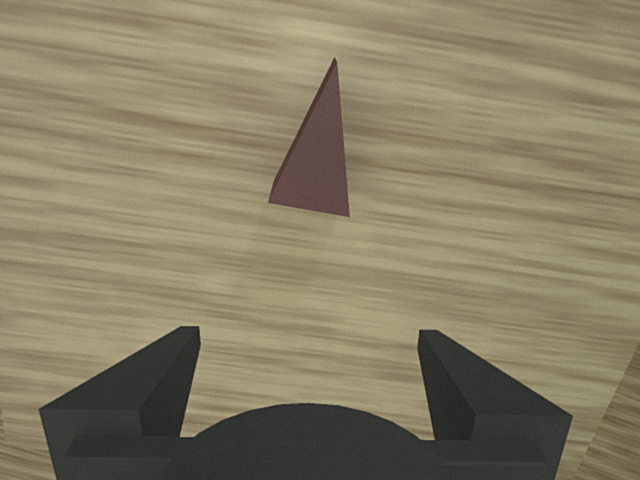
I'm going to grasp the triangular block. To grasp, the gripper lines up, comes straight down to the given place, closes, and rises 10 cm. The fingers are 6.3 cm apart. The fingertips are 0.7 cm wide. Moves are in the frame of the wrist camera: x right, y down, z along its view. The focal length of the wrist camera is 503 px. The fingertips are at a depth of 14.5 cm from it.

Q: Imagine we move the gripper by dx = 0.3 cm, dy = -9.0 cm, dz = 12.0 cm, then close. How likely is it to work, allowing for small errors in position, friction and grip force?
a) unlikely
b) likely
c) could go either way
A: b

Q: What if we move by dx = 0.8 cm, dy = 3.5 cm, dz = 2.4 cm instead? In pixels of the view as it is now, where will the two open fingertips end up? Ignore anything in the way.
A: (240, 425) and (428, 427)

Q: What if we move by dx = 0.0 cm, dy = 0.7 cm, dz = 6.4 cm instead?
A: (236, 322) and (388, 324)

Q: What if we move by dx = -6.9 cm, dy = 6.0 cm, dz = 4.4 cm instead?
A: (46, 472) and (214, 474)

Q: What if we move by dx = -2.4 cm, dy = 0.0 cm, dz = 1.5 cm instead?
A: (136, 326) and (334, 329)

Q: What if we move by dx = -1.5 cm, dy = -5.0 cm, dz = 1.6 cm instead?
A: (166, 168) and (362, 172)

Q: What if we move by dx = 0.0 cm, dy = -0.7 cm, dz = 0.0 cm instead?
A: (200, 312) and (418, 315)

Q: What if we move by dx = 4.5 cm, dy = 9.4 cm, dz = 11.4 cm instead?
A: (341, 476) and (463, 477)
